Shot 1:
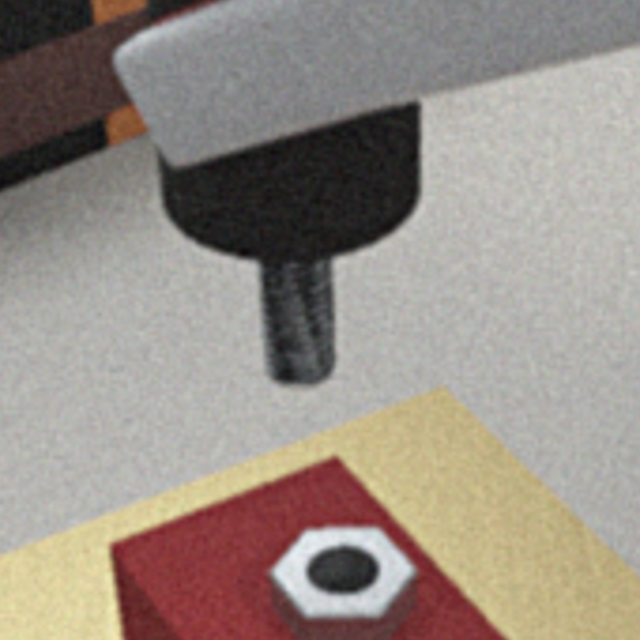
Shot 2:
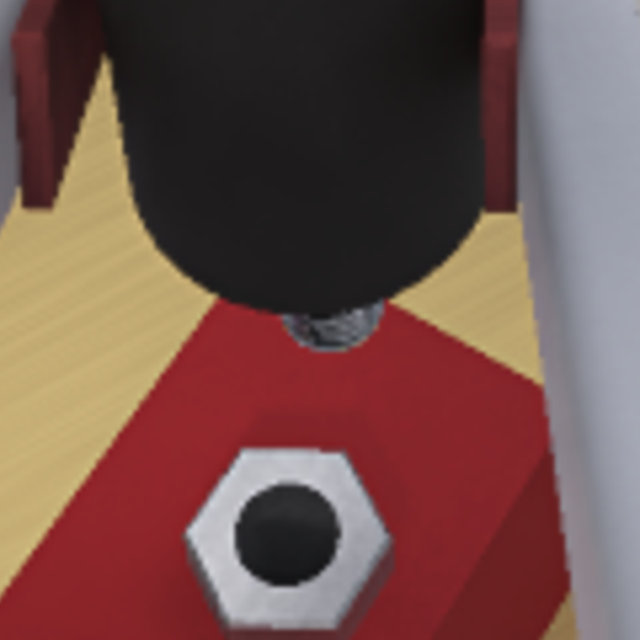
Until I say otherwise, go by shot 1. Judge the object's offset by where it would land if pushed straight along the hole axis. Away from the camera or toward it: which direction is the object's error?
Away from the camera.

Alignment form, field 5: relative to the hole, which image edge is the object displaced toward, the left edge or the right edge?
Left edge

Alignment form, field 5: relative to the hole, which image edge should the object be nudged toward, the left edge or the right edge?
Right edge
